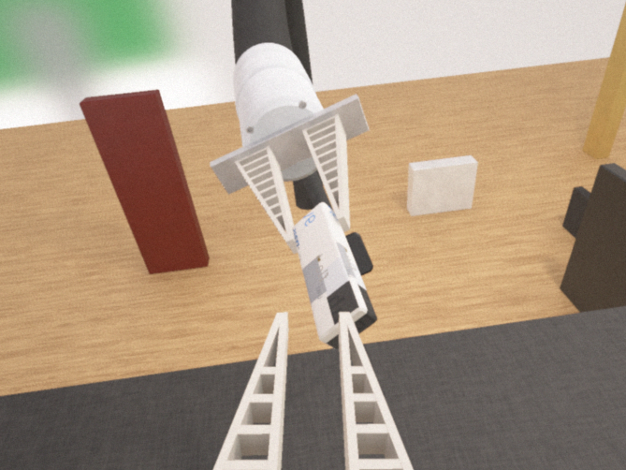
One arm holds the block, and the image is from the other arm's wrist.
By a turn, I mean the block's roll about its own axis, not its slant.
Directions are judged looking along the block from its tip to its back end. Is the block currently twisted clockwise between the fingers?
no
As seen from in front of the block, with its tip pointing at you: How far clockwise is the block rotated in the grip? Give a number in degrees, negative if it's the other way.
-21
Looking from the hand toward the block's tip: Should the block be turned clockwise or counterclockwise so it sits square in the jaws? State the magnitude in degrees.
counterclockwise, 21 deg
